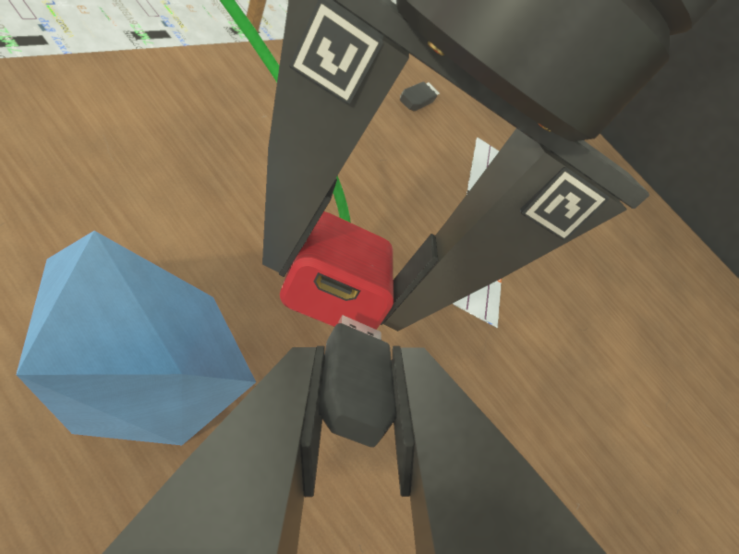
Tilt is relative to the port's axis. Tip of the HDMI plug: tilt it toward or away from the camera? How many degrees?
Toward, 9°
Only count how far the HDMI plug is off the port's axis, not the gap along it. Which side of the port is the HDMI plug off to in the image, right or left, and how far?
Right, 9 mm
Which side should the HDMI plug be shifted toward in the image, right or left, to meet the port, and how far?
Left, 9 mm
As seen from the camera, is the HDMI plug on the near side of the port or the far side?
far
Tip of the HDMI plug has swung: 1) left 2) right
1
